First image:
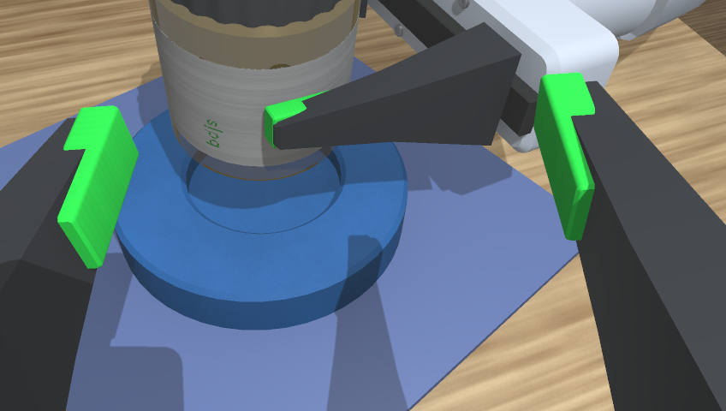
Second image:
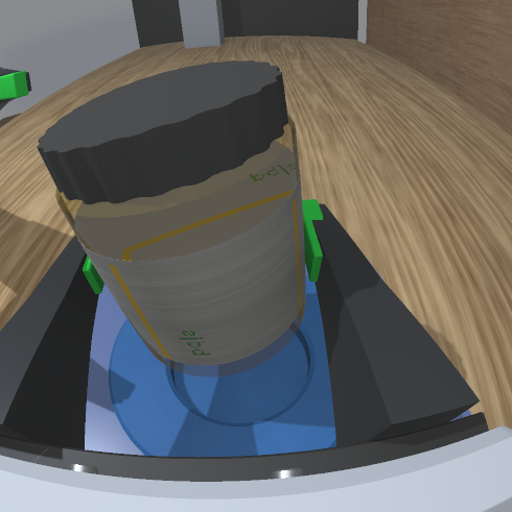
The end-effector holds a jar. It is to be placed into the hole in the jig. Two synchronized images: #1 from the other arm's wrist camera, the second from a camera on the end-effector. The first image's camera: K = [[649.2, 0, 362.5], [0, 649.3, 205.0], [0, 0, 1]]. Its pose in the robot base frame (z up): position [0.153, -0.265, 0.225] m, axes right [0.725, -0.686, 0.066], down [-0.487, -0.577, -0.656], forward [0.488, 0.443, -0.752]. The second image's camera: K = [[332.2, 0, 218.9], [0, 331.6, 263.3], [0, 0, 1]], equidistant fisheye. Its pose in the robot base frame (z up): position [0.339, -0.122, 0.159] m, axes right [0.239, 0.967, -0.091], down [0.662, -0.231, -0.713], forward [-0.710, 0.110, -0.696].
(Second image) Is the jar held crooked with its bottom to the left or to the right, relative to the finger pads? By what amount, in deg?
right, 7 degrees
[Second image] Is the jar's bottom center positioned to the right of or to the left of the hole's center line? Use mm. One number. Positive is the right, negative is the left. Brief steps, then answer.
Bottom at (220, 303), hole at (239, 354)
Gap along the axis ≈ 35.2 mm
Pushed straight in, it lands at (227, 350)
Its miss has a component of 11.7 px to the left
Scale that way ≈ 2.19 px/mm
Offset = 11.7 / 2.19 = 5.3 mm
So: -5.3
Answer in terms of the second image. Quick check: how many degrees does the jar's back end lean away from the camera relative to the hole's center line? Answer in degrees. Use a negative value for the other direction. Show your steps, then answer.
If it were straight, the jar would be seen about 39° from end-on
It's seen about 41° from end-on
Its back end leans 41 - 39 = 2° further from the camera, so its bottom points nearer to the camera
So: 2
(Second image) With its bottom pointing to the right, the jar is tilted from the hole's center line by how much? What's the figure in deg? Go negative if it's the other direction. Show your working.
Bottom at (220, 303)
50 mm back along its center line: (184, 191)
If it were straight, that would be at (204, 189)
The difference has a component of 20.1 px to the left
At about 3.6 px/mm, that's 20.1 / 3.6 = 5.6 mm
Its back end leans asin(5.6 / 50) = 6° that way, so its bottom points to the right
So: 6
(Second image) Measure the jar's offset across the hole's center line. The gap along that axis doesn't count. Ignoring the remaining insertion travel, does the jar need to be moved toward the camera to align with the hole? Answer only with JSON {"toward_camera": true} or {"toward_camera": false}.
{"toward_camera": true}
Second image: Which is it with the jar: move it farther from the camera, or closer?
Move it closer to the camera, 2.9 mm.
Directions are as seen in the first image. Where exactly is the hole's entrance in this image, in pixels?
(264, 170)
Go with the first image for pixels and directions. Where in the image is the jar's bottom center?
(259, 116)
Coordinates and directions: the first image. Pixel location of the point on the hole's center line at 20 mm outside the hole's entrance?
(261, 135)
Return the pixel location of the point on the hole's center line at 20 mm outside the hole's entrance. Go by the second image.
(237, 330)
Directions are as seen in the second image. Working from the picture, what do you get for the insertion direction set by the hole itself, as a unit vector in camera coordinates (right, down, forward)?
[0.09, 0.71, 0.70]
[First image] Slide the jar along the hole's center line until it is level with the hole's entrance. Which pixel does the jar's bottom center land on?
(264, 180)
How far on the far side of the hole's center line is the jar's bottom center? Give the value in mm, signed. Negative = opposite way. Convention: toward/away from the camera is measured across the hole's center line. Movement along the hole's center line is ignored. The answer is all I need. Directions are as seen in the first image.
-6.1
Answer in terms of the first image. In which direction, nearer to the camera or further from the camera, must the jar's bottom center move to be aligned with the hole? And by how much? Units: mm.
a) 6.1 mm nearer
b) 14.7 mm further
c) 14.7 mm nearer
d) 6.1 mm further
d
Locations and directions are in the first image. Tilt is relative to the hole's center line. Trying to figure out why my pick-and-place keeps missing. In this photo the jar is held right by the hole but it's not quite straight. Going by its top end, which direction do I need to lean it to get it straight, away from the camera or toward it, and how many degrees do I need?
Away from the camera, 6°
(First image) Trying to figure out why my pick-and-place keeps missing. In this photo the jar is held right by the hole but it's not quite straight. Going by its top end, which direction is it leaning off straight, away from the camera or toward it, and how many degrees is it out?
Toward the camera, 6°
